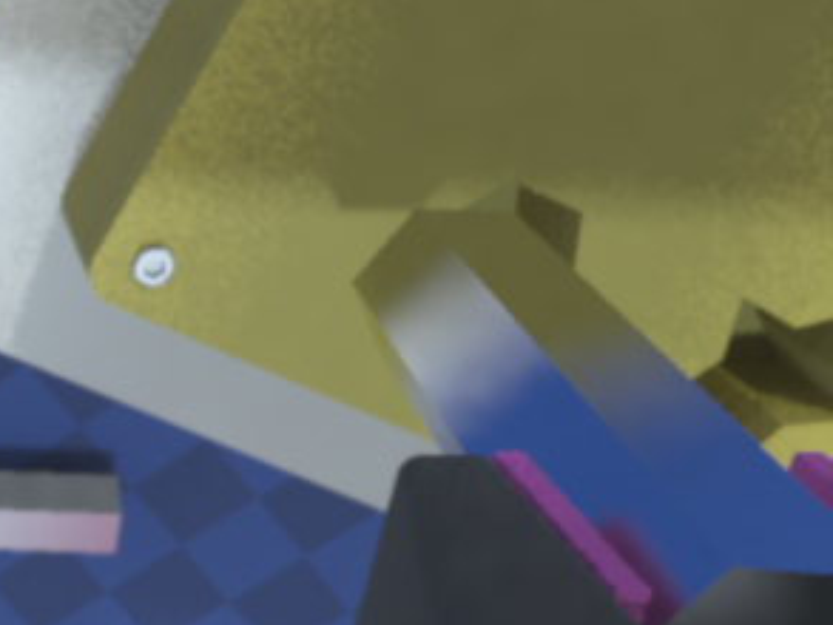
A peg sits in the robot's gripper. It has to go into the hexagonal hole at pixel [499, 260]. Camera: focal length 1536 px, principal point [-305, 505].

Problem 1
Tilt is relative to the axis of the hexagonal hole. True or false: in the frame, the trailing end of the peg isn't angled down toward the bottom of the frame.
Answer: True
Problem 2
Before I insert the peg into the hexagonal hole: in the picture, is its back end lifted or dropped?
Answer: Lifted
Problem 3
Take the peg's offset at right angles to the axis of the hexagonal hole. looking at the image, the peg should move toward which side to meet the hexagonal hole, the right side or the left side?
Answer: the right side
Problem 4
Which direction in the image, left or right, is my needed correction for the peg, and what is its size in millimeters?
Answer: Right, 13.9 mm
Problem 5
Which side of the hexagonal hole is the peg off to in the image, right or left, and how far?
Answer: Left, 13.9 mm
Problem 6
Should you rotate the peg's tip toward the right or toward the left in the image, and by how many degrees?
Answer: Toward the left, 4.5°
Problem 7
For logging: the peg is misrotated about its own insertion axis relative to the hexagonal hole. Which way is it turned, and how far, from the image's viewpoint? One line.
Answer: counterclockwise 22.2 degrees
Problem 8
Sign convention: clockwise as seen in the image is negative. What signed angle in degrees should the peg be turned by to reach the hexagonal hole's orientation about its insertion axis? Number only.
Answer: -22.2
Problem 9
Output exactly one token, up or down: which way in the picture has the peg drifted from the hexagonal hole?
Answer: up
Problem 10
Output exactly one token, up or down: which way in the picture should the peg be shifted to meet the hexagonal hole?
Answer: down
